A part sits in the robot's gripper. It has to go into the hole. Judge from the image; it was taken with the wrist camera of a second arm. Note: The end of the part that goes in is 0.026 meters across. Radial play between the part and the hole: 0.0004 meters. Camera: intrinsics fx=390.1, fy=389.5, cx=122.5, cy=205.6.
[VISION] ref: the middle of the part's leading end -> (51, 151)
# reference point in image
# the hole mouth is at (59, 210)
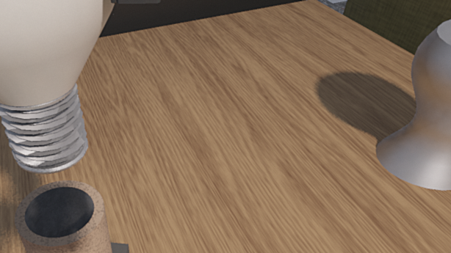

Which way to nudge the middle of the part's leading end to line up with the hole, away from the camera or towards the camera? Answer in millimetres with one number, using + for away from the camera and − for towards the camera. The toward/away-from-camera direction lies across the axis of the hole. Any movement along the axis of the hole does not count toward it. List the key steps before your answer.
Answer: Bottom at (51, 151), hole at (59, 210)
Gap along the axis ≈ 23.8 mm
Pushed straight in, it lands at (64, 199)
Its miss has a component of 9.2 px away from the camera
Scale that way ≈ 1.8 px/mm
Offset = 9.2 / 1.8 = 5.1 mm
=> -5.1

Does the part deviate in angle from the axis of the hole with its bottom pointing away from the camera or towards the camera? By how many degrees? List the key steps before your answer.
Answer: Bottom at (51, 151)
30 mm back along its center line: (30, 70)
If it were straight, that would be at (30, 70)
The difference has a component of 0.0 px towards the camera
At about 1.56 px/mm, that's 0.0 / 1.56 = 0.0 mm
Its tail end leans asin(0.0 / 30) = 0° that way
=> 0°
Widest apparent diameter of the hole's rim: 71 px
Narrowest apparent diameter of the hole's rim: 49 px
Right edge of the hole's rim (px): (93, 201)
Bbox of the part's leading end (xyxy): [18, 131, 85, 174]
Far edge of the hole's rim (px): (53, 188)
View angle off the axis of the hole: 45°
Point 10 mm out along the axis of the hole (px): (54, 191)
